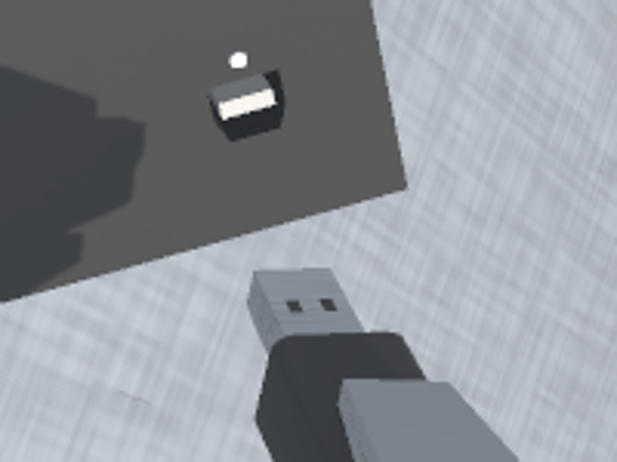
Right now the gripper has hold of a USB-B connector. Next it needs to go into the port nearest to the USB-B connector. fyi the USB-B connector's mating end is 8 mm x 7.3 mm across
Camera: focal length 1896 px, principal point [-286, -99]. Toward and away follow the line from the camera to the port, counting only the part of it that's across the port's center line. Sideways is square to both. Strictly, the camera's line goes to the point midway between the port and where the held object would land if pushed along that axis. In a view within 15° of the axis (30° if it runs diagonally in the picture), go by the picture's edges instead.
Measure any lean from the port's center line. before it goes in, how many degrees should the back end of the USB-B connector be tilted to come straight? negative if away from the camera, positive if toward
+7°
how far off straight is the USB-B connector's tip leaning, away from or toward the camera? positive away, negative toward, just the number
-7°
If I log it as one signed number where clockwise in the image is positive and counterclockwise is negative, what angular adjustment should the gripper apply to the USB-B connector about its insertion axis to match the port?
-19°
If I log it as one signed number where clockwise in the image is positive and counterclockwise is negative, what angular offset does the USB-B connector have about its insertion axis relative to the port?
19°
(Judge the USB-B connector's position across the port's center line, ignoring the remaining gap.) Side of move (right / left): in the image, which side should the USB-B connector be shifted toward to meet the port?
Right
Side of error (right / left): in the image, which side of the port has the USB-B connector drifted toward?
Left
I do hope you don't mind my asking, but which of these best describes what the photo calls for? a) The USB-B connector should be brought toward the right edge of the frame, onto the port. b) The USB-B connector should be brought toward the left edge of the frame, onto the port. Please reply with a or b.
a
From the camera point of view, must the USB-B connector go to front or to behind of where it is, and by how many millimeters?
To front, 1.0 mm
